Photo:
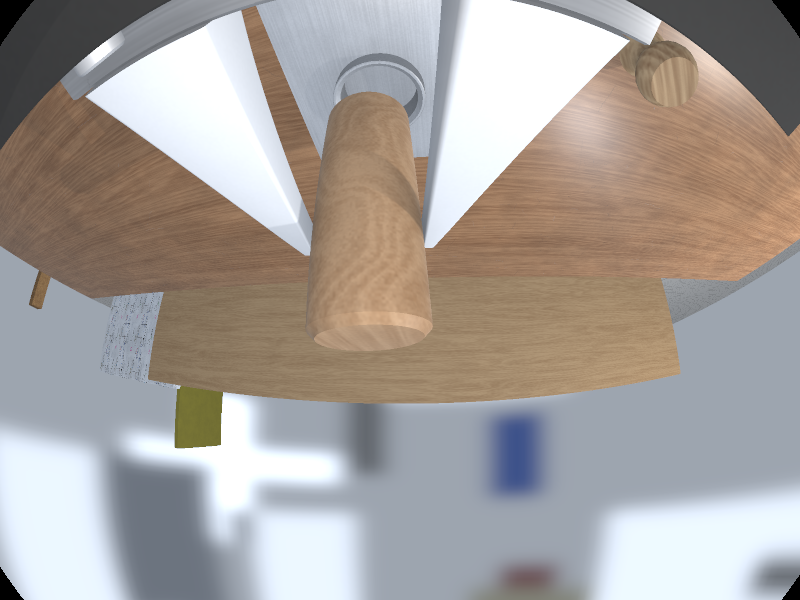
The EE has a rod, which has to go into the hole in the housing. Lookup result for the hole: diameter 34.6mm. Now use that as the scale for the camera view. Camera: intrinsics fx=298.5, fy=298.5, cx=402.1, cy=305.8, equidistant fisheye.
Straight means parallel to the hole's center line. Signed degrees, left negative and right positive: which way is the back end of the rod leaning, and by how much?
+3.5°
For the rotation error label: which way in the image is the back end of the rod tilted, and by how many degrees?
Right, 3.5°
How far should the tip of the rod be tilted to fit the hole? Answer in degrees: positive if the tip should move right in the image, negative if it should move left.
+3.5°
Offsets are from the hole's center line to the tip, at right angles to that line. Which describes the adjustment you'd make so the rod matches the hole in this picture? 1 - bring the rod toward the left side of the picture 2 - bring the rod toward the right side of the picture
2
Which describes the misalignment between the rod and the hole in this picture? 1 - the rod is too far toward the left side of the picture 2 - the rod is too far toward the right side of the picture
1
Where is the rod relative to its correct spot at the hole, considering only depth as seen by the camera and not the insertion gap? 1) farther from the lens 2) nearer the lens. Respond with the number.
2
